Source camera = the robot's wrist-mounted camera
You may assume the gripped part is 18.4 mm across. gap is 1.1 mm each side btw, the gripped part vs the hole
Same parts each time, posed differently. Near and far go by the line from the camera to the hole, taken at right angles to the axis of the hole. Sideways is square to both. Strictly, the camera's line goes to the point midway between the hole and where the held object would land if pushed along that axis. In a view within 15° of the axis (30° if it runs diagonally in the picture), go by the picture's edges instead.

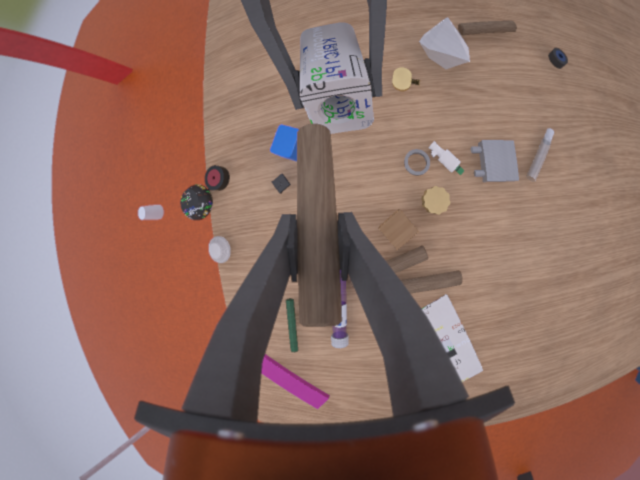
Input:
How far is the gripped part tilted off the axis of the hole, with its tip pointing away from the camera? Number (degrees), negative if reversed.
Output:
0
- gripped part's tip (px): (313, 132)

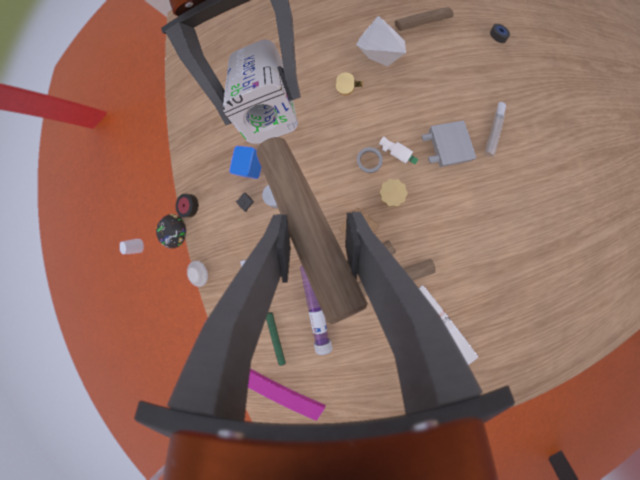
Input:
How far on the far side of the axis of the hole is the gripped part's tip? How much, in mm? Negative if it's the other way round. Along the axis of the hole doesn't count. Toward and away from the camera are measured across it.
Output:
-1.8
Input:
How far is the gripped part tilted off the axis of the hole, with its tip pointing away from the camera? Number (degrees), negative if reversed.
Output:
4
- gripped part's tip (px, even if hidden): (271, 147)

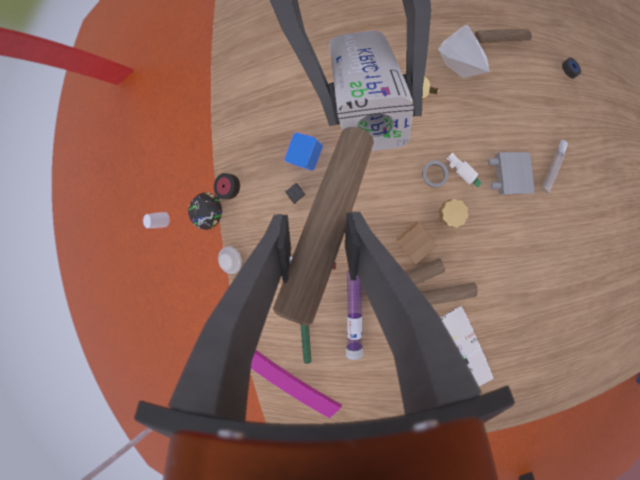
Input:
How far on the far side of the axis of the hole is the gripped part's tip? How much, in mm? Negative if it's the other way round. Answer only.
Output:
0.7
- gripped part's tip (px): (357, 136)

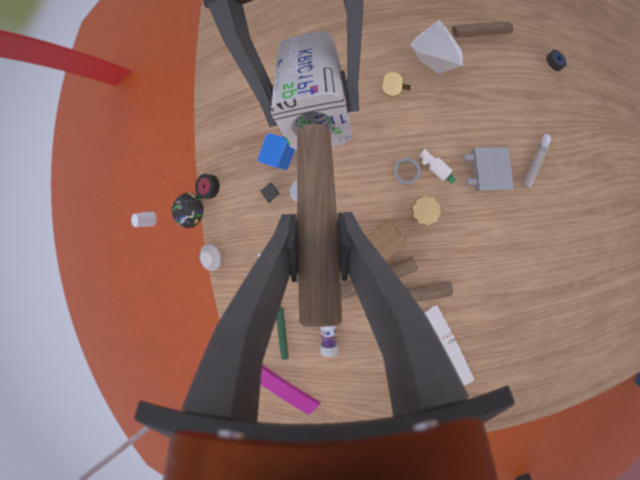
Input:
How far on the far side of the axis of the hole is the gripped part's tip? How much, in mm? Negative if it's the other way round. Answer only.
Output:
0.0
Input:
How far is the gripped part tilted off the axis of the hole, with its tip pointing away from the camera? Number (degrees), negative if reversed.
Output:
0
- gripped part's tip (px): (313, 132)

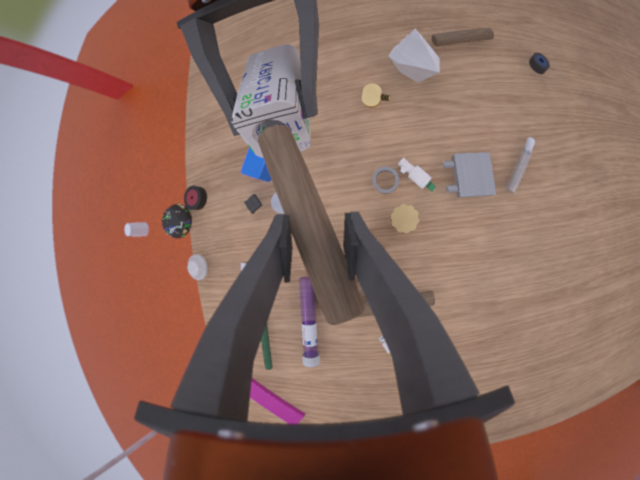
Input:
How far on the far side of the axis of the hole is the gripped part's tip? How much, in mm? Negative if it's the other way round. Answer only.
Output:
-12.3
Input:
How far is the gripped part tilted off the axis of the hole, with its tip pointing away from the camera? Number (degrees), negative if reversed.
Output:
-5
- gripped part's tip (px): (273, 134)

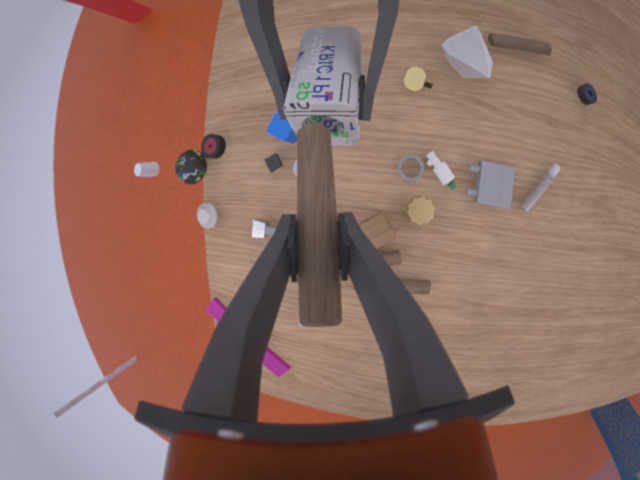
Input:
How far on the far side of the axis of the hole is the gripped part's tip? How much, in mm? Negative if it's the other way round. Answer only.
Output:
-2.4
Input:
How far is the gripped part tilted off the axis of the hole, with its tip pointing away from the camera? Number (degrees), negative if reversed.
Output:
9
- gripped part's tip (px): (313, 132)

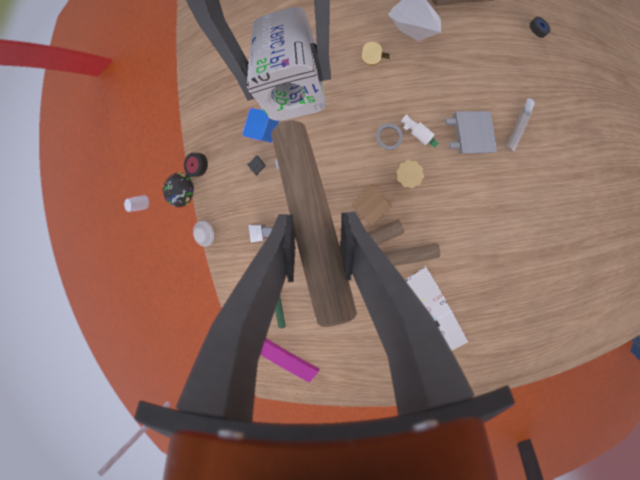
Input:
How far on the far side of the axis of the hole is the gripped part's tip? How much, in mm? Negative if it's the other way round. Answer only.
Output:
-3.6
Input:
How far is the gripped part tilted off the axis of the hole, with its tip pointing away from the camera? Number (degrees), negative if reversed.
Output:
1
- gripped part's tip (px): (288, 129)

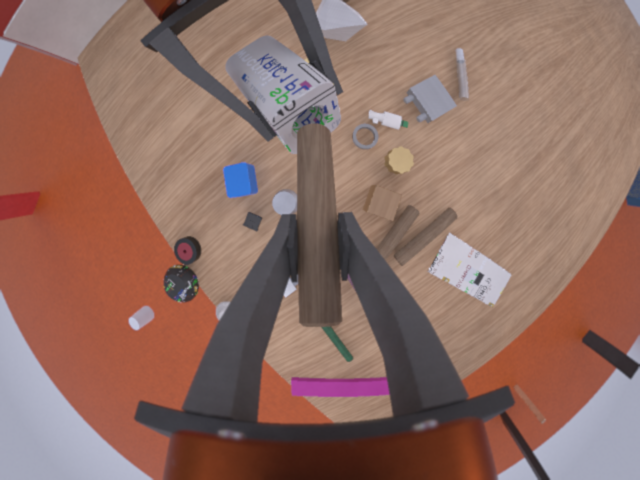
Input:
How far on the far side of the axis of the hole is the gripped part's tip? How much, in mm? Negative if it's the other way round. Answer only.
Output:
0.9
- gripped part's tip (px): (313, 132)
